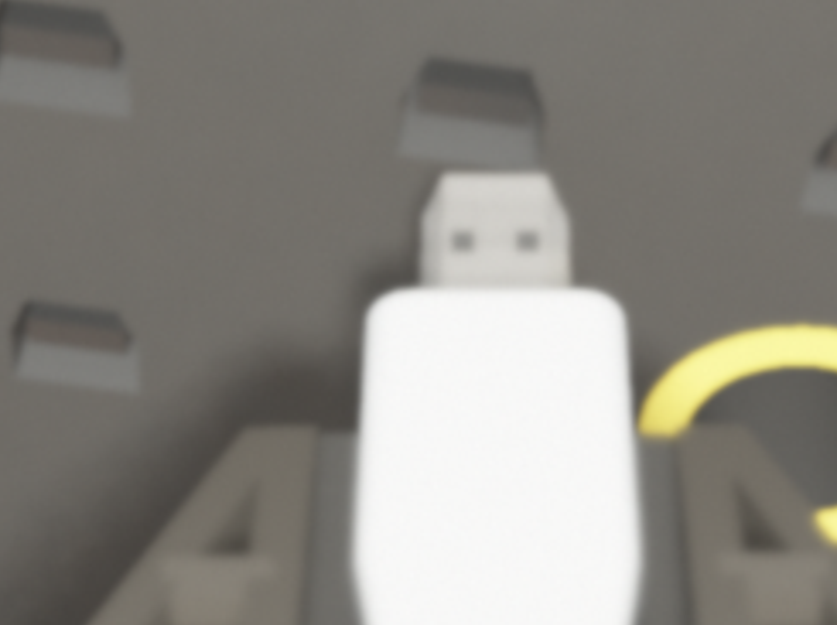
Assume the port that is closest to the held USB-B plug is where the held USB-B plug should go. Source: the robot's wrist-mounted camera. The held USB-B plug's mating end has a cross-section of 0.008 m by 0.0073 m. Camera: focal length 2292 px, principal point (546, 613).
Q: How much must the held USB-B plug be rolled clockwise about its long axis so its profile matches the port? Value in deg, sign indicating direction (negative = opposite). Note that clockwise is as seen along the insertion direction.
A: 6
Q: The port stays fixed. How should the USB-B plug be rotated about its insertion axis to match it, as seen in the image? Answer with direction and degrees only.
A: clockwise 6 degrees
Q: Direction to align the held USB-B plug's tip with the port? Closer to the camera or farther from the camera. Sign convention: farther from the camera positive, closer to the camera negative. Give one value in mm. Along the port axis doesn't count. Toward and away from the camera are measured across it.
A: -2
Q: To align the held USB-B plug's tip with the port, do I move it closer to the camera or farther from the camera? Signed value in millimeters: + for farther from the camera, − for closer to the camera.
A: -2
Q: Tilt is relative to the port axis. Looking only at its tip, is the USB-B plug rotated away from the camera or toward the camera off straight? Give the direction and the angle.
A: Away from the camera, 4°
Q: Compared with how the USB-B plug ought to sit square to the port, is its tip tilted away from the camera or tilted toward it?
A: Away from the camera
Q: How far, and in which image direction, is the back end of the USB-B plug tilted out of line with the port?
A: 5° to the right
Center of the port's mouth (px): (473, 115)
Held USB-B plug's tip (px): (494, 224)
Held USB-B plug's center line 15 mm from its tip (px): (496, 411)
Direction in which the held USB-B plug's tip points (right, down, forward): [-0.02, -0.76, 0.65]
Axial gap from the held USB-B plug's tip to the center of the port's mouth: 6 mm
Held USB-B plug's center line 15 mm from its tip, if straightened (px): (471, 422)
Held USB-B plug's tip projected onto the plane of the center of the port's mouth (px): (503, 152)
